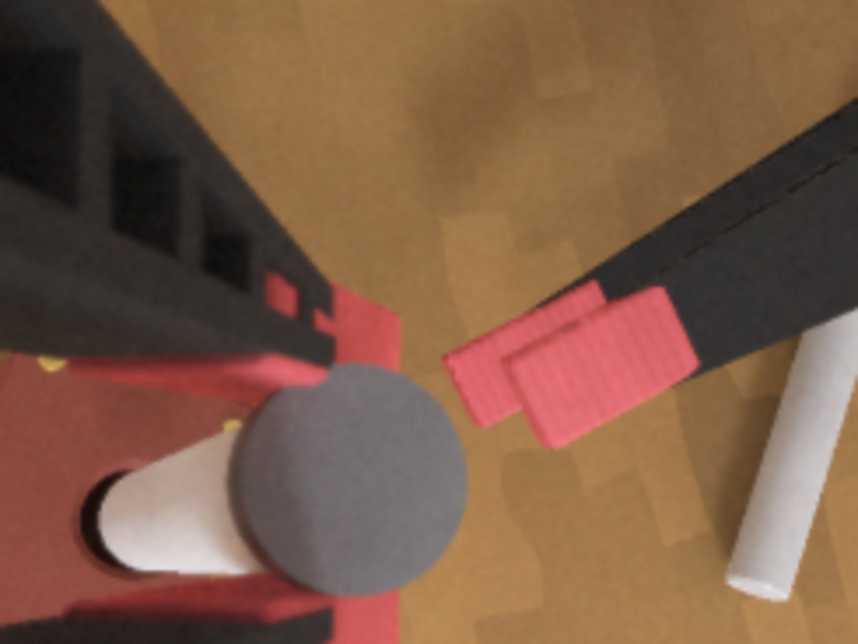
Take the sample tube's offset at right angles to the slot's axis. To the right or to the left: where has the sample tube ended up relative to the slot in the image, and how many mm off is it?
To the right, 1 mm

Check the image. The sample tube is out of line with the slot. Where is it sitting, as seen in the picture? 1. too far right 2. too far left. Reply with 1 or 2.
1

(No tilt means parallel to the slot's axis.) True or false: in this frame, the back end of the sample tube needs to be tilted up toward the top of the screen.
False

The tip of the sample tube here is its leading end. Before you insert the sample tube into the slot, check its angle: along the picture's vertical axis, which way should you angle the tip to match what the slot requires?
Up
